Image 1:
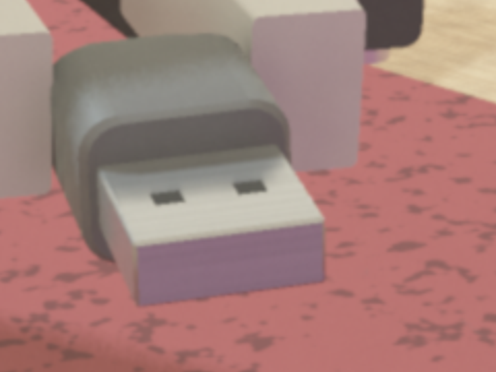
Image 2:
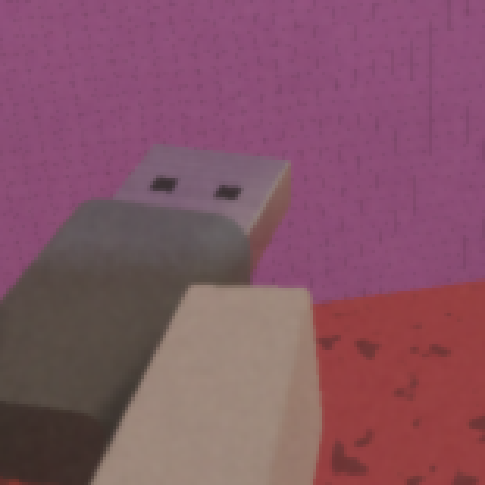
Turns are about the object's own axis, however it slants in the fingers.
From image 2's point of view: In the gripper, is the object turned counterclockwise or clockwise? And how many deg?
4° clockwise
